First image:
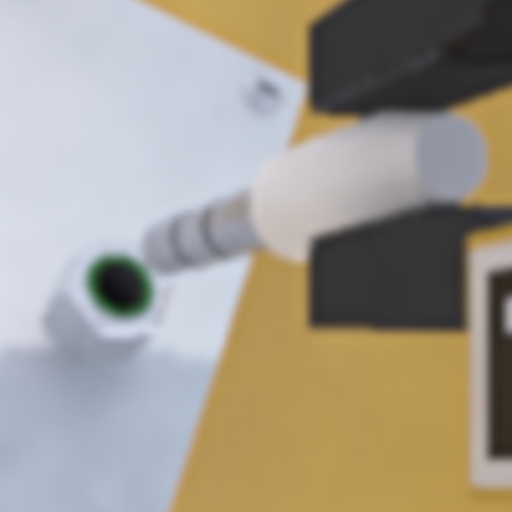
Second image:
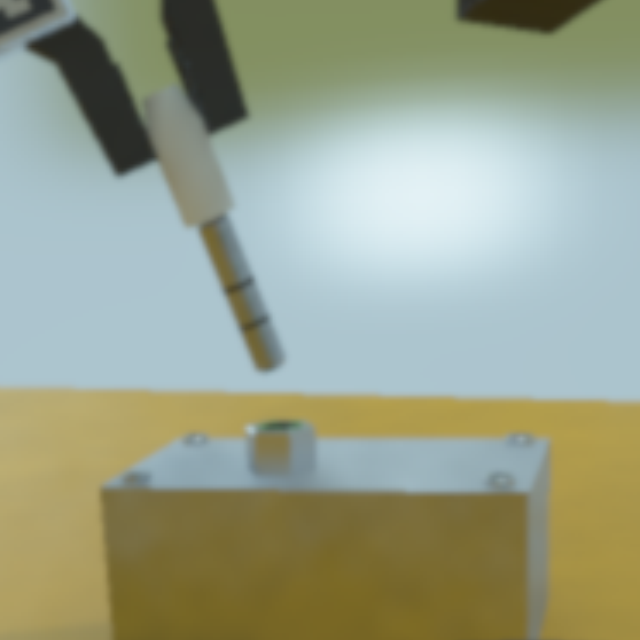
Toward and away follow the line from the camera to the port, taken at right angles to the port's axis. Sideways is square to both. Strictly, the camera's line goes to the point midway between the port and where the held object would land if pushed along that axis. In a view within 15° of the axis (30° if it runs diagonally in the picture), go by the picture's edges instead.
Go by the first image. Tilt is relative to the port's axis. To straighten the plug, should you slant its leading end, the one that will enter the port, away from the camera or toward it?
toward
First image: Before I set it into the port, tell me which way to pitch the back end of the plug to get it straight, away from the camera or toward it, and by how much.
Away from the camera by 14.7°
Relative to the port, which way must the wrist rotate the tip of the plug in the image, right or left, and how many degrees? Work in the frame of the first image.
Right, 13.6 degrees
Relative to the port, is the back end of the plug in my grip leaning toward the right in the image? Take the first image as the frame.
Yes
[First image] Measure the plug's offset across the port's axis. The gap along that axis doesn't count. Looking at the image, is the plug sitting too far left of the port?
No
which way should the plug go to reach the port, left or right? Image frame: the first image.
left
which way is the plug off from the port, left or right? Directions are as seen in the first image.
right
